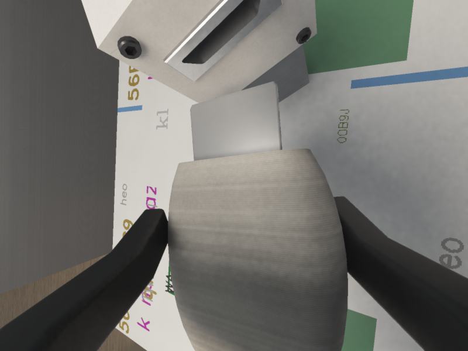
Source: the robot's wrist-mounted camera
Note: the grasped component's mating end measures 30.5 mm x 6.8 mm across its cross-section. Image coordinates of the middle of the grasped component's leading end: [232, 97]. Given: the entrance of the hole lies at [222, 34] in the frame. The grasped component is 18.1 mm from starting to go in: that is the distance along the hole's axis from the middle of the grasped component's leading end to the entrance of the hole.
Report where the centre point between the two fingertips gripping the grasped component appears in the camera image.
[243, 217]
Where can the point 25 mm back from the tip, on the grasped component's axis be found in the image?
[238, 174]
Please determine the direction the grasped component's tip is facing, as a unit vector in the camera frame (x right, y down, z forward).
[-0.07, -1.00, 0.00]
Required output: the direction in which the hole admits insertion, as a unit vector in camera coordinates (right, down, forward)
[-0.39, -0.90, 0.18]
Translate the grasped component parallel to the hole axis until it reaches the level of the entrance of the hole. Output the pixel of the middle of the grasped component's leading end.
[212, 54]
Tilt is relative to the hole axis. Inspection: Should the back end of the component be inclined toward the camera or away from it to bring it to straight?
The back end should be inclined 5° toward the camera.
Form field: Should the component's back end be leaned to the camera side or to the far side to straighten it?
The back end should be leaned 5° to the camera side.
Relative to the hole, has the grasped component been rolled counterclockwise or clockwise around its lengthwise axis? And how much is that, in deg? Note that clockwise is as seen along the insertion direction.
0 degrees
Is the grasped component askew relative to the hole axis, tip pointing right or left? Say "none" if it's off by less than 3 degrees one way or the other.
Right
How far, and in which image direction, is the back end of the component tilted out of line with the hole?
21° to the left
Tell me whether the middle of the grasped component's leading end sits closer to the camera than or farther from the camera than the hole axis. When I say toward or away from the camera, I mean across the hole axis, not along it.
Farther
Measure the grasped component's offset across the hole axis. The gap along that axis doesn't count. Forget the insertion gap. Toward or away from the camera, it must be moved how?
Toward the camera
